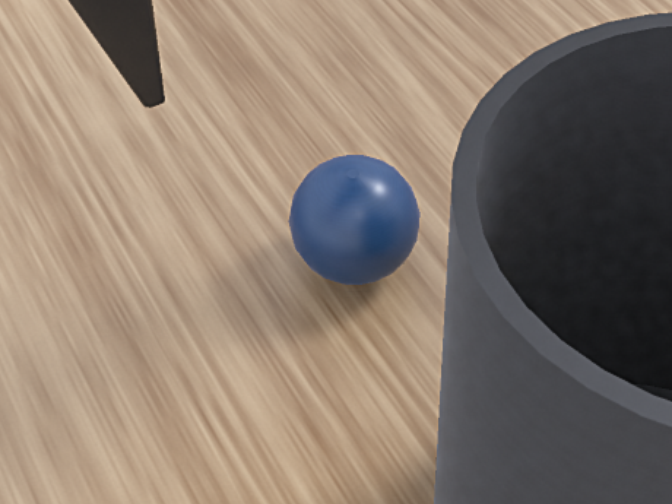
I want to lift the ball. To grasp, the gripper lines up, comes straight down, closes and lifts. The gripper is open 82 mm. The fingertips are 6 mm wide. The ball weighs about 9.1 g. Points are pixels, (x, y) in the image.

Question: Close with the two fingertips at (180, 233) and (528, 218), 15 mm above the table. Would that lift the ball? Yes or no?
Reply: Yes
